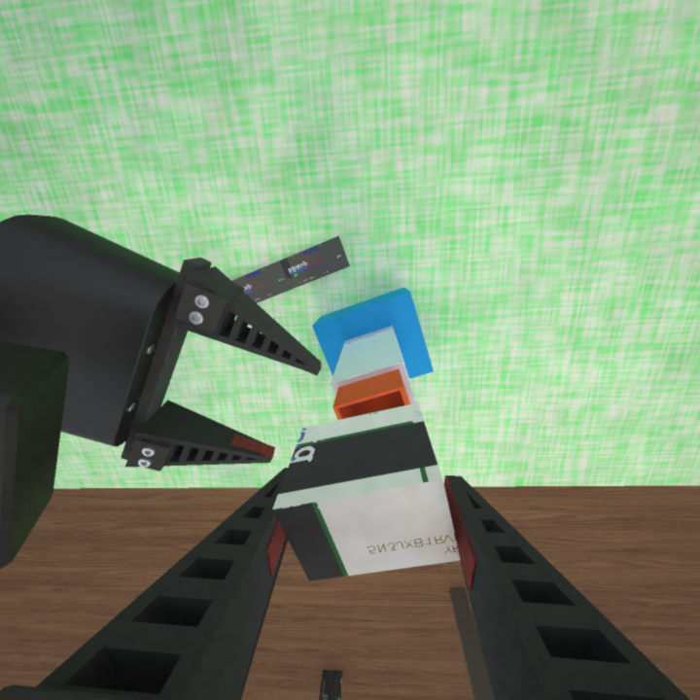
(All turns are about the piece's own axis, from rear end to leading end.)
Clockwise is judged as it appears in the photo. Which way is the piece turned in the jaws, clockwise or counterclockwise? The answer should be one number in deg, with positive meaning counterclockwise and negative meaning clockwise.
+16
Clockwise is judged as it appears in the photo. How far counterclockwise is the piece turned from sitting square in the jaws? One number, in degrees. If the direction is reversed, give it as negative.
+16
